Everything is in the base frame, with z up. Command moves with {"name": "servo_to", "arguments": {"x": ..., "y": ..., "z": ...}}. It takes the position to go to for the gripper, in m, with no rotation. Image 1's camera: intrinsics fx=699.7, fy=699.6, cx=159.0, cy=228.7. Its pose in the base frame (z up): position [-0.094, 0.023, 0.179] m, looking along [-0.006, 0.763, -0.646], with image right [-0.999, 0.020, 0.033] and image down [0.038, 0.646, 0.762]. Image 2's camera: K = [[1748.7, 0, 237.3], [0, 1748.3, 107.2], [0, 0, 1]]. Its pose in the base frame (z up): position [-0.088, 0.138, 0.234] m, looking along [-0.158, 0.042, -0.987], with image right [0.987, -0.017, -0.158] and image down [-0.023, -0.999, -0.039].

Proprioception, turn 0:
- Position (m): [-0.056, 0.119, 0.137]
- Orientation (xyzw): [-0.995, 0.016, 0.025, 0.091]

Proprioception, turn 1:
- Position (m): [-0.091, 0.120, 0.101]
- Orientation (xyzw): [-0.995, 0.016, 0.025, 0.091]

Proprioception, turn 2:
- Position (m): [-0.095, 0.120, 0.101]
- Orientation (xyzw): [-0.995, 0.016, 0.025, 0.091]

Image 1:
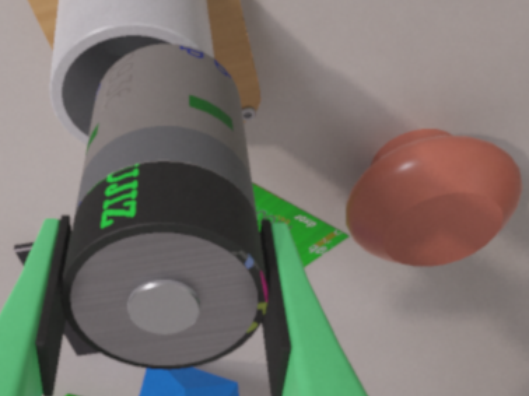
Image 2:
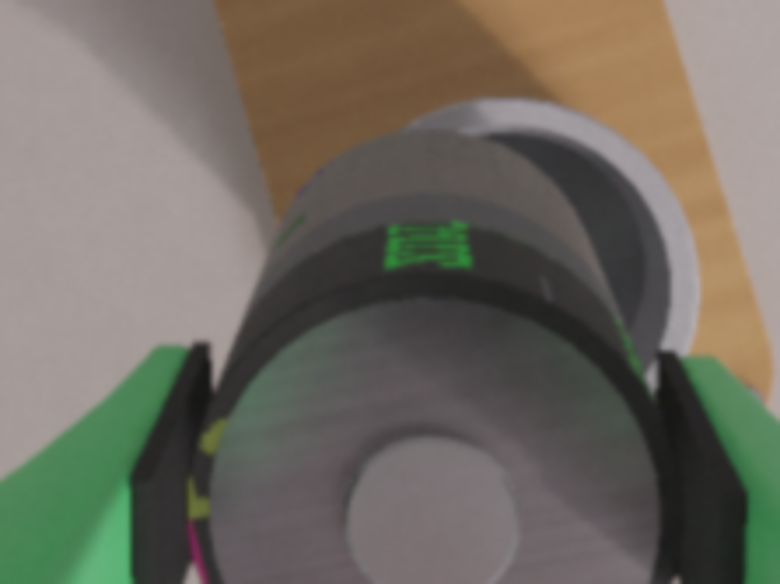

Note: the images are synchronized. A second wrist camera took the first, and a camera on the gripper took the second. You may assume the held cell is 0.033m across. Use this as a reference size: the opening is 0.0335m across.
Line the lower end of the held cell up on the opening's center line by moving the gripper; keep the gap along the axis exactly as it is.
{"name": "servo_to", "arguments": {"x": -0.087, "y": 0.120, "z": 0.101}}
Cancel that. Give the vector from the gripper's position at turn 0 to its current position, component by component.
[-0.039, 0.001, -0.036]
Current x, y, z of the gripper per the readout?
[-0.095, 0.120, 0.101]
